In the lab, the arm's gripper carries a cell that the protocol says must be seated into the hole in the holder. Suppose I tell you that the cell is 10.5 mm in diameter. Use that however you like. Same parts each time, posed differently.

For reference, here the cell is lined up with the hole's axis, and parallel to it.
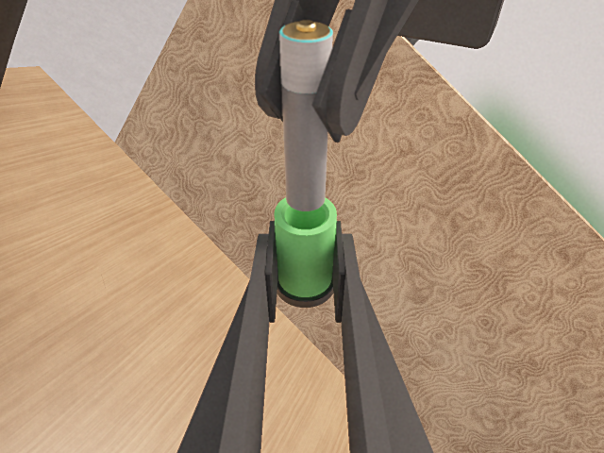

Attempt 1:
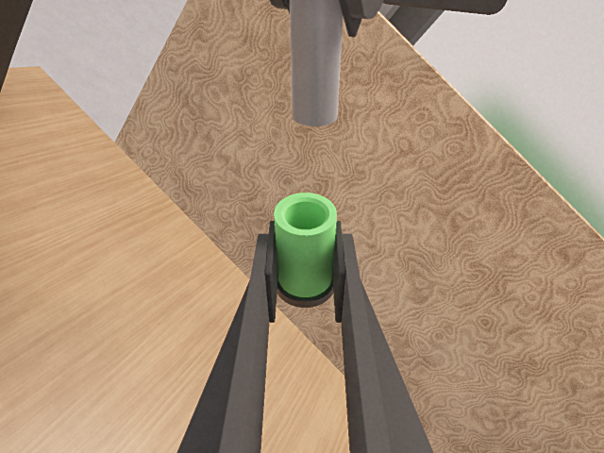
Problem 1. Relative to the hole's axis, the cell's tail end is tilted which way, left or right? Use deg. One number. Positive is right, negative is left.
0
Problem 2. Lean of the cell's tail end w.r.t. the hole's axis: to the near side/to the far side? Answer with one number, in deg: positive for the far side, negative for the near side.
+5
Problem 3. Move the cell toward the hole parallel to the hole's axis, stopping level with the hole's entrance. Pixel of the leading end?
(312, 211)

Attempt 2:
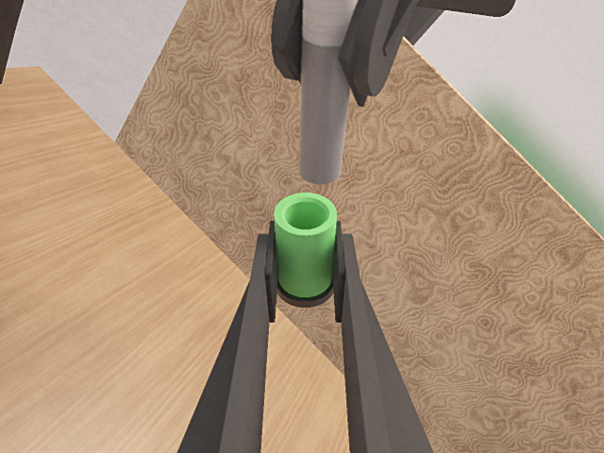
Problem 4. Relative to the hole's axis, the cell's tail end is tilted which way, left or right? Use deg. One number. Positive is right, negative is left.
+2
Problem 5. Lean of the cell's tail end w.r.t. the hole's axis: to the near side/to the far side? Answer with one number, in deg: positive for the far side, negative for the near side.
0
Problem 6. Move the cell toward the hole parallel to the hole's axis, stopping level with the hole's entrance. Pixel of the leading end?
(317, 217)

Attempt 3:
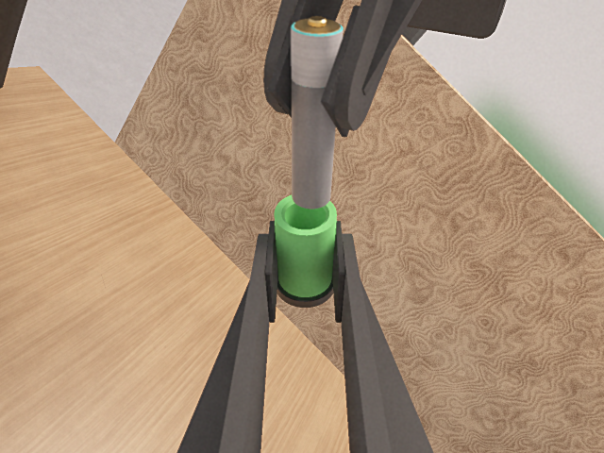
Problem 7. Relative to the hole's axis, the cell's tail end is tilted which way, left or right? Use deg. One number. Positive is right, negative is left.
+1
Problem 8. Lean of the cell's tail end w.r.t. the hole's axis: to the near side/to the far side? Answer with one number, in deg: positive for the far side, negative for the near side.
+3
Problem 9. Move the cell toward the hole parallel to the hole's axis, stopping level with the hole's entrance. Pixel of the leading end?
(310, 211)

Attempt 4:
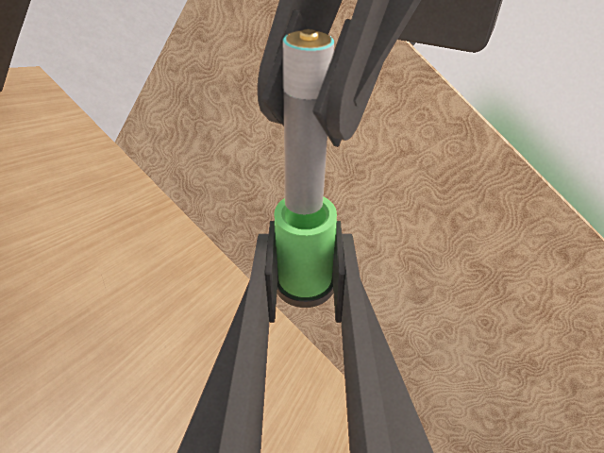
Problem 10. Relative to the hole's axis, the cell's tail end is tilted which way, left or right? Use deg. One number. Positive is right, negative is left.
+1
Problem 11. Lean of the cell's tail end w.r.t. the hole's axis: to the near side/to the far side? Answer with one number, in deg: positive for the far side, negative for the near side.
+1
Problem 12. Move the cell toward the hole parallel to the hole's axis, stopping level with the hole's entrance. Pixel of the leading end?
(303, 209)

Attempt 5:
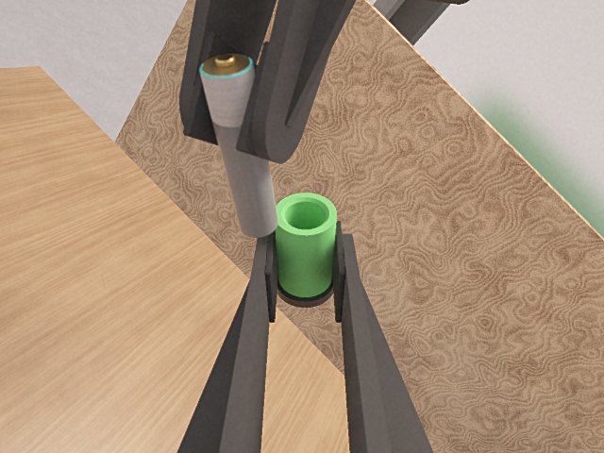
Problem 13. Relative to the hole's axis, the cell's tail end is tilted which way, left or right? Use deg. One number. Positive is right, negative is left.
-4
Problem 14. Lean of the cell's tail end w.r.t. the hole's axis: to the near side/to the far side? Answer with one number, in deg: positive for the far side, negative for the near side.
0
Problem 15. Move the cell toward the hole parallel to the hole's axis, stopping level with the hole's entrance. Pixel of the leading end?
(259, 226)

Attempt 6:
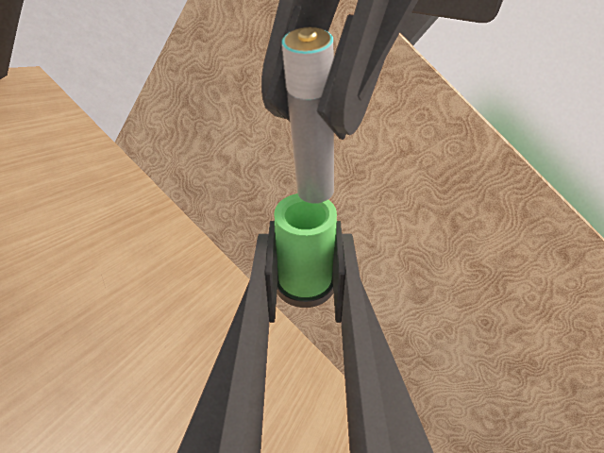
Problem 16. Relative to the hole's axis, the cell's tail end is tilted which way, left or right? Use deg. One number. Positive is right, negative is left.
-3
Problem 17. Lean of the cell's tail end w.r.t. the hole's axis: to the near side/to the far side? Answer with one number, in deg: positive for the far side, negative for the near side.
-6
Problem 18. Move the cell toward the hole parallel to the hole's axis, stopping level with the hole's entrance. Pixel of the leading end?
(315, 198)

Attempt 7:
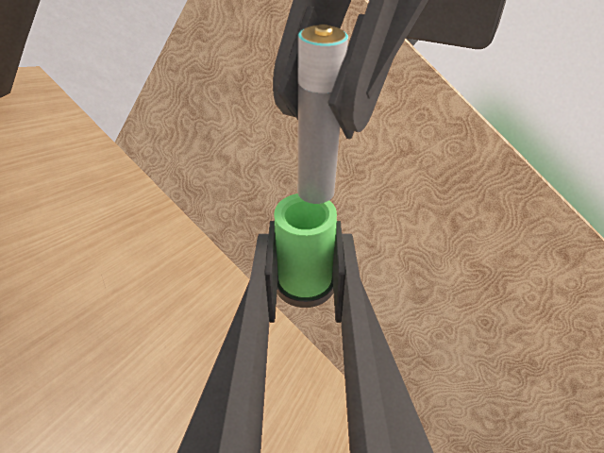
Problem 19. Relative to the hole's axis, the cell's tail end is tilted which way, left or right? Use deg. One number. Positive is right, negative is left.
+1
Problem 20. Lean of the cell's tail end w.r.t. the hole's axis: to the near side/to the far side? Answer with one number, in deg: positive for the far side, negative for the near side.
0
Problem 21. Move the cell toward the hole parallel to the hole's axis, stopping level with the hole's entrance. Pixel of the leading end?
(315, 198)
